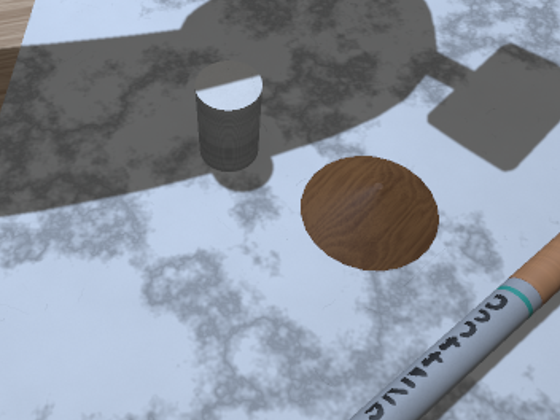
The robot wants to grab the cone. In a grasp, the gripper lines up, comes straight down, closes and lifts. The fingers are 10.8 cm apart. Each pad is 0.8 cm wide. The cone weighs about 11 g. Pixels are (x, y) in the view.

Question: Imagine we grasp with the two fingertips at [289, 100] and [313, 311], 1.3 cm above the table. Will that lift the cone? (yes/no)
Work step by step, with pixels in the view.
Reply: Way in: clear.
Between the pads: nothing. They close 1.1 cm short of it.
Answer: no
